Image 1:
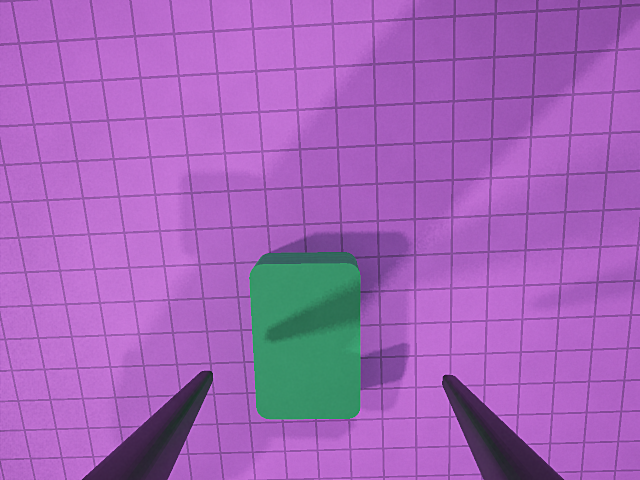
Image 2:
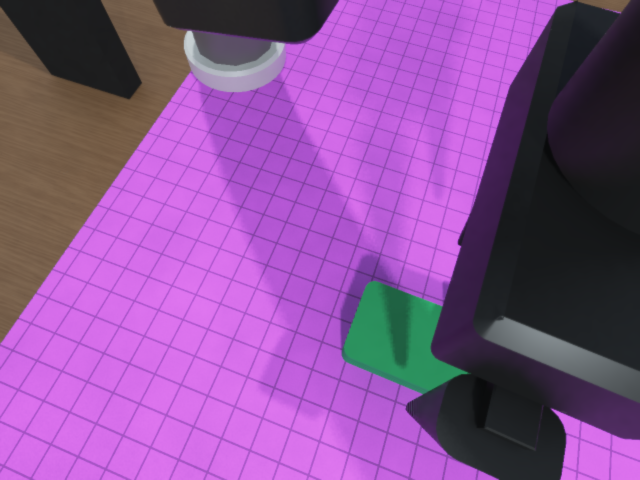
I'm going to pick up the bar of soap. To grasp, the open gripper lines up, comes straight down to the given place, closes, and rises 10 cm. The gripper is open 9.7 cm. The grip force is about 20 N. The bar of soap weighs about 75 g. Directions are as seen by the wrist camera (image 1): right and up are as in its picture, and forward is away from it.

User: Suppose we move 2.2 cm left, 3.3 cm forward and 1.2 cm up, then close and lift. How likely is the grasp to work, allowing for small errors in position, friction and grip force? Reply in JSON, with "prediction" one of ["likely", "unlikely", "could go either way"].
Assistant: {"prediction": "likely"}

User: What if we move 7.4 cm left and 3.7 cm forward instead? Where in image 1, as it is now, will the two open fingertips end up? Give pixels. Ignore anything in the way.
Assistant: [88, 352] and [275, 355]

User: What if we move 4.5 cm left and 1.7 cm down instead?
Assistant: [106, 417] and [334, 421]

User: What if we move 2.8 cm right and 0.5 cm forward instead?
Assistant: [280, 373] and [504, 376]

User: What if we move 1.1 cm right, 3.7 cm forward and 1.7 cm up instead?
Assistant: [252, 319] and [441, 322]
